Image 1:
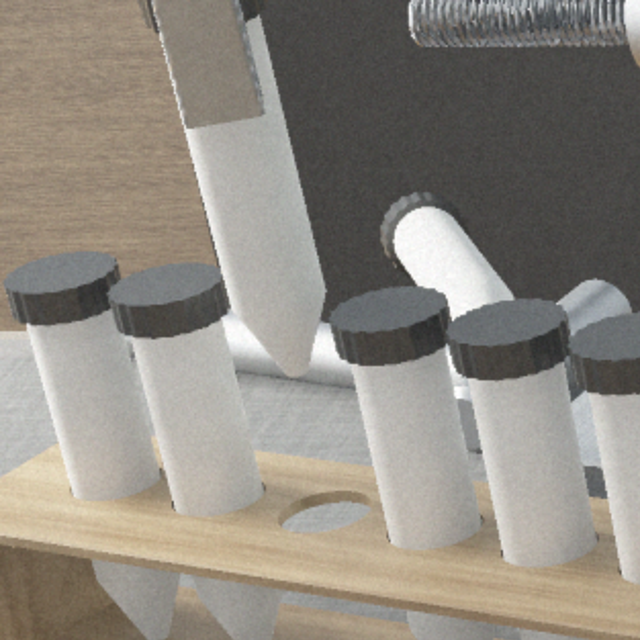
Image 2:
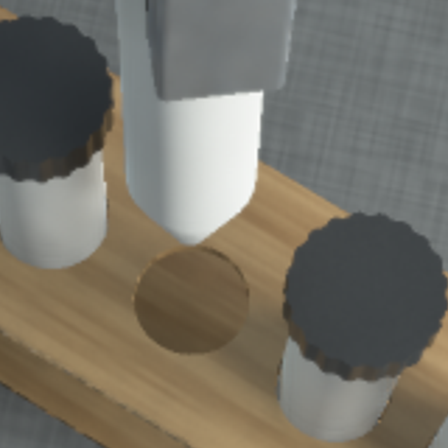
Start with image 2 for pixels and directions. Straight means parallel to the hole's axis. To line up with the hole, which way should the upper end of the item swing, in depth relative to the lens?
Toward the lens
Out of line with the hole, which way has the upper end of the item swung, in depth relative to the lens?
Away from the lens
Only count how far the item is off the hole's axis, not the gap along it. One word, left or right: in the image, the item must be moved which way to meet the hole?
right
